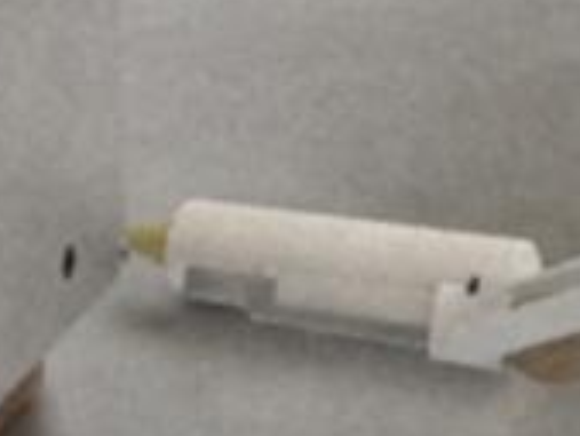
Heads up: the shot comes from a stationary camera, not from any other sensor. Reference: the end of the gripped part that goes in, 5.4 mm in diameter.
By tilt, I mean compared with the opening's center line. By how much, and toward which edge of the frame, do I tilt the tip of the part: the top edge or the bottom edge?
4.3° toward the bottom edge

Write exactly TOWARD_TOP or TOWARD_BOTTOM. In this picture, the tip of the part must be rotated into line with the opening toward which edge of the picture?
TOWARD_BOTTOM

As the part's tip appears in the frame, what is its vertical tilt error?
Tip tilted up

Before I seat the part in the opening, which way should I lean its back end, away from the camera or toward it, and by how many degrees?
Toward the camera, by 3.2 degrees.

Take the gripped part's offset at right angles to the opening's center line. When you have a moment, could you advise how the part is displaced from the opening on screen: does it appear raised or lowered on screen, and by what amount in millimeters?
Lowered, 1 mm

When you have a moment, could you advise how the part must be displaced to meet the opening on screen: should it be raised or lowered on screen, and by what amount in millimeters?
Raised, 1 mm
